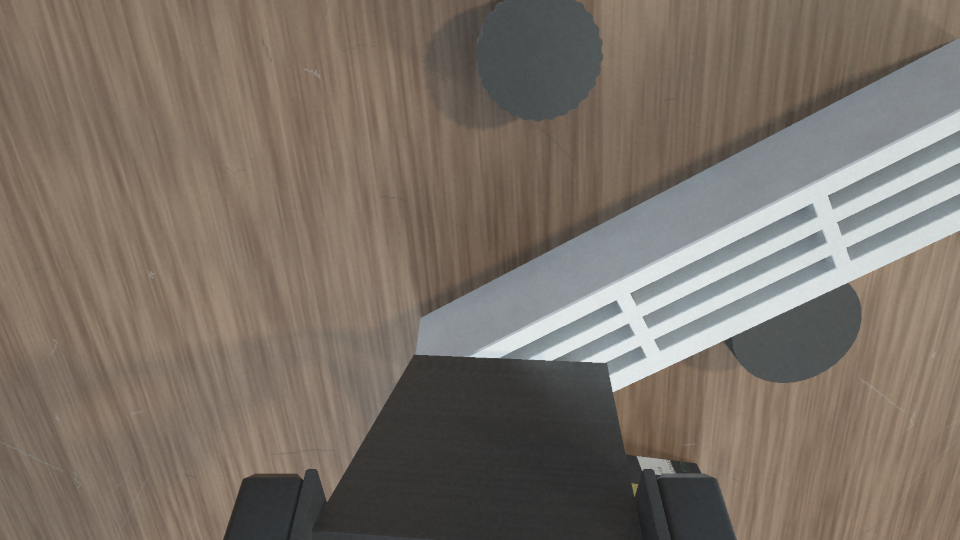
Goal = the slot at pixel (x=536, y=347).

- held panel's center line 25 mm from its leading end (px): [501, 403]

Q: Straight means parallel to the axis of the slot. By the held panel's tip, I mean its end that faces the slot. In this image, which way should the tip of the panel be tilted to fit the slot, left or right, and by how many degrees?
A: Left, 6.4 degrees

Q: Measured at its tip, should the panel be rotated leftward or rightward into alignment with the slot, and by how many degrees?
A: Leftward, 6.4°
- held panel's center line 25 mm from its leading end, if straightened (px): [515, 417]
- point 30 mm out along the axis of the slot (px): [548, 405]
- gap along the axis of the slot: 13.2 mm

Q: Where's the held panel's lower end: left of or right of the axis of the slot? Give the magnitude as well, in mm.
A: 8.8 mm left

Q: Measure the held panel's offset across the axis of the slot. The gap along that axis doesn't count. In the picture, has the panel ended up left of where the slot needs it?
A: Yes
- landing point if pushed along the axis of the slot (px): [505, 340]
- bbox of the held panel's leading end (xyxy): [414, 354, 606, 373]
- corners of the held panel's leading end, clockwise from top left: [414, 354], [606, 362], [606, 373], [414, 365]

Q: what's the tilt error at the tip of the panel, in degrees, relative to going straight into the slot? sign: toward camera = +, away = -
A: -10.5°

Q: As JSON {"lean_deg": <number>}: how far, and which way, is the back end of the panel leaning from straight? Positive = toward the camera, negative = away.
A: {"lean_deg": 10.5}

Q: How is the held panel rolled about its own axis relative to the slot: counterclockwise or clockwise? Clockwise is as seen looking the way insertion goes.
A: clockwise

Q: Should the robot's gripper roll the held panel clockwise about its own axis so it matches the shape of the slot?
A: no

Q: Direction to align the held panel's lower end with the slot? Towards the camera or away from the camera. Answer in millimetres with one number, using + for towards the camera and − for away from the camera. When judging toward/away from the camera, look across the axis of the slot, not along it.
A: -4.0
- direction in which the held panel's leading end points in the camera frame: [0.12, -0.24, 0.96]
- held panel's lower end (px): [508, 363]
